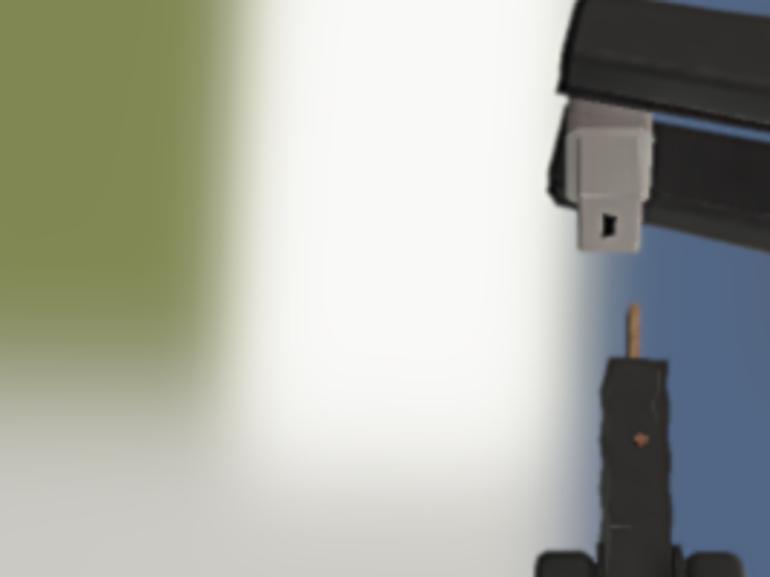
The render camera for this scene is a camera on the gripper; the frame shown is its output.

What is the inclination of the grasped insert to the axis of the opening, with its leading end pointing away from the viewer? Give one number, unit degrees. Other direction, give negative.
-7.3
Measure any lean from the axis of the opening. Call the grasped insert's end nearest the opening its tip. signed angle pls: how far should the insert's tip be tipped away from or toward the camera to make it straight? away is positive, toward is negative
+7.3°
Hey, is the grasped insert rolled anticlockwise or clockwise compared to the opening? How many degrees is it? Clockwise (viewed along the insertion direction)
Unclear from this view: somewhere between 21.0° clockwise and 10.0° anticlockwise. I'd look again from closer, or from another side.
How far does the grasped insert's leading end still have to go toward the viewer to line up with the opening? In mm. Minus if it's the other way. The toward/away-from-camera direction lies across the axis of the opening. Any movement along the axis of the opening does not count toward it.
4
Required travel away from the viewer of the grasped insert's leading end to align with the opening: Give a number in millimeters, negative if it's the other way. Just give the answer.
-4
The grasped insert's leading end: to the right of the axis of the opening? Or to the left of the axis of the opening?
right
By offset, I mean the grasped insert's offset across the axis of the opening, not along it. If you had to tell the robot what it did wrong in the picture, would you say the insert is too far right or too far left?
I'd say it's too far right.
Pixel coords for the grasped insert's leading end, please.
[632, 311]
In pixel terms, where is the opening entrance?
[609, 225]
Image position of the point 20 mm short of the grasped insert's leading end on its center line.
[634, 461]
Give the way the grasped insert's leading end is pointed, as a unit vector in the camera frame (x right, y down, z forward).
[0.02, -0.84, 0.54]
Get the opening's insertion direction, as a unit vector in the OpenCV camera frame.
[0.01, -0.76, 0.64]
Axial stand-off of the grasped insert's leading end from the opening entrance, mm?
10 mm
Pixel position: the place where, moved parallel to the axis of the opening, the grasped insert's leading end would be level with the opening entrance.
[631, 247]
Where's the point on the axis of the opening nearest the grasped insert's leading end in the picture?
[609, 289]
